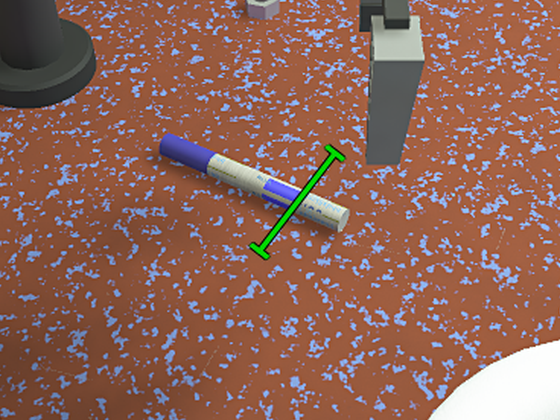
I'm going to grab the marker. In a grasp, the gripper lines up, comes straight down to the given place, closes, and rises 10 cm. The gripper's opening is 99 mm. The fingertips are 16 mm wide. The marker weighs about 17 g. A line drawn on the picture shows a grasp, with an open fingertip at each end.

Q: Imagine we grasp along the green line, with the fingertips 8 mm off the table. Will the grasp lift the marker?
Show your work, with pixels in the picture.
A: Open fingertips: (259, 251) and (335, 153)
Way in: clear.
The fingers overlap it by 8 mm from their tips.
Width at the pads: 15 mm
Once gripped, the pads press on it about 5° from head-on.
Weight: about 17 g
Center of mass: (250, 180), 37 mm horizontally from the middle of where it's gripped
The pads can hold that.
Answer: Yes
